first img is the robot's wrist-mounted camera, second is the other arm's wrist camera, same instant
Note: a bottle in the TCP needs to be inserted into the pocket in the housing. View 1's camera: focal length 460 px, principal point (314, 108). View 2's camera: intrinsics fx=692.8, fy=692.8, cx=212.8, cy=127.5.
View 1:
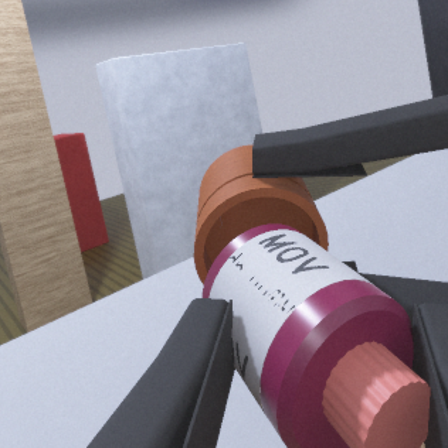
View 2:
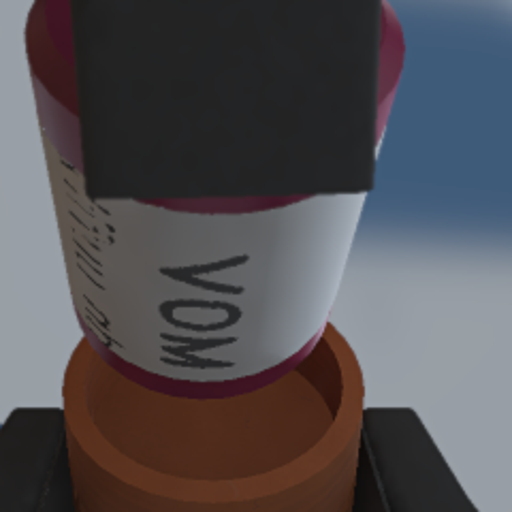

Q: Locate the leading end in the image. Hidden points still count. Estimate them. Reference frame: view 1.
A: (259, 280)

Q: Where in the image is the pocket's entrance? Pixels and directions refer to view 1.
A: (263, 250)

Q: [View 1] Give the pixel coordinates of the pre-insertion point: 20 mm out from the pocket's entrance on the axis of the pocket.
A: (270, 290)

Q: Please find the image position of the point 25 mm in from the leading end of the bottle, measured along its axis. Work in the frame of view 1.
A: (308, 331)

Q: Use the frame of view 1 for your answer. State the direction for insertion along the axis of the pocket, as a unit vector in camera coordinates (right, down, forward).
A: [-0.20, -0.22, 0.96]

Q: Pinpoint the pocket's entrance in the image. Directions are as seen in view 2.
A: (213, 371)

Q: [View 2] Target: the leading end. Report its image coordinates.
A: (202, 281)

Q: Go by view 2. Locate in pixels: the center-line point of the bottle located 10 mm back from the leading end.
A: (204, 234)

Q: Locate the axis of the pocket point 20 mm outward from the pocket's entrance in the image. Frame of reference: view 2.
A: (213, 243)

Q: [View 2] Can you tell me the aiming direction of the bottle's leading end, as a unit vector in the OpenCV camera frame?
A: [-0.04, 0.72, 0.69]

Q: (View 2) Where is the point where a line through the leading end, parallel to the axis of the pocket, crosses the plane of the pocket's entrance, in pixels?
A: (203, 358)

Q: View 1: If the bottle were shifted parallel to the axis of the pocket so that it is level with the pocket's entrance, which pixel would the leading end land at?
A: (255, 255)

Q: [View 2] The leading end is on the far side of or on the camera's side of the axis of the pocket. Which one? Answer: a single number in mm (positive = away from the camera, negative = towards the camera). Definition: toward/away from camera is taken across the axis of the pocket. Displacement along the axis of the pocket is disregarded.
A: 2.3

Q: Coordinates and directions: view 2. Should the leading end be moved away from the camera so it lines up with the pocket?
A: no

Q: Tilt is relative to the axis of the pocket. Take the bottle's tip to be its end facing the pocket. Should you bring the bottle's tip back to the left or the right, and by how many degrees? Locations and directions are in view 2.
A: The right, 2°

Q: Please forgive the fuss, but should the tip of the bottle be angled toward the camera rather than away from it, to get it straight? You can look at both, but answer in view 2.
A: Yes

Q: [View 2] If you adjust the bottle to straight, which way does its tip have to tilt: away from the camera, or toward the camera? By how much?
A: Toward the camera, 21 degrees

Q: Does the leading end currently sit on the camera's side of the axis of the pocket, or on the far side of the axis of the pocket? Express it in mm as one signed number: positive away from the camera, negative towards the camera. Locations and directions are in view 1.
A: 1.1

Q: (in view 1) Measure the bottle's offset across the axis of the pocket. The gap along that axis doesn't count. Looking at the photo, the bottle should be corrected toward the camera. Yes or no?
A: Yes
